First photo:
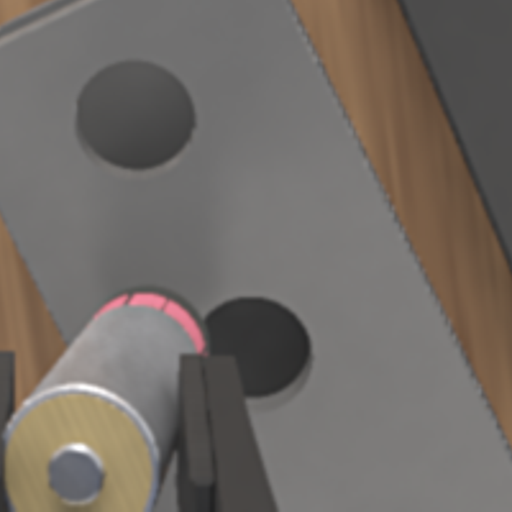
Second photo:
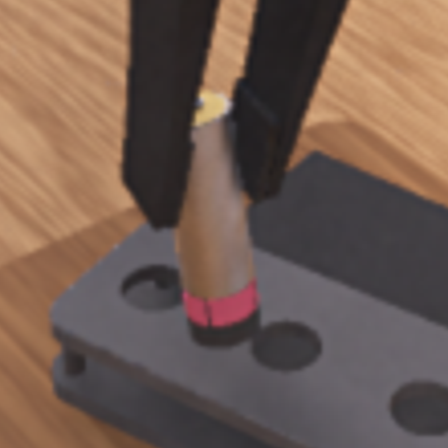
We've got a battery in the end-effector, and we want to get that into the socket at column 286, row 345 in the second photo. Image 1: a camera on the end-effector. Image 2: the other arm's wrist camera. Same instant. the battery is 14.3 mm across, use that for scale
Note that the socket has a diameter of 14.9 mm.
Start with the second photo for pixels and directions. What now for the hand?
Tilt the battery's rear end 9° right and 6° toward the camera, pivoting on its tip. Shift the battery 12.3 mm right and 3.5 mm away from the camera. Then guide it straight in.
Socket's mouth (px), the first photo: (252, 354)
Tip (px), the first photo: (150, 346)
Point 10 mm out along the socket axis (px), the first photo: (254, 388)
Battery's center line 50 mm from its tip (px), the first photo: (77, 471)
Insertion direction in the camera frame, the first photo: [0.08, -0.10, 0.99]
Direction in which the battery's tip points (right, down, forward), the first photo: [0.17, 0.07, 0.98]
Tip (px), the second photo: (225, 327)
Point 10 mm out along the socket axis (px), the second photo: (288, 308)
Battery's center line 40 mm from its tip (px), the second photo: (199, 154)
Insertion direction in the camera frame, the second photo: [-0.11, 0.88, 0.46]
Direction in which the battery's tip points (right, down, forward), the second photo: [0.07, 0.92, 0.39]
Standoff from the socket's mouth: 7.7 mm
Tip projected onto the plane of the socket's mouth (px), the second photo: (224, 356)
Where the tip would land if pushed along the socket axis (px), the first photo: (152, 321)
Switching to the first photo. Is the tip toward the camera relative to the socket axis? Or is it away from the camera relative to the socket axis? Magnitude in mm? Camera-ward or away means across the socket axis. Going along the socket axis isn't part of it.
Toward, 3.7 mm
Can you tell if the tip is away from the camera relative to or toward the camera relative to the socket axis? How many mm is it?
Toward, 3.7 mm
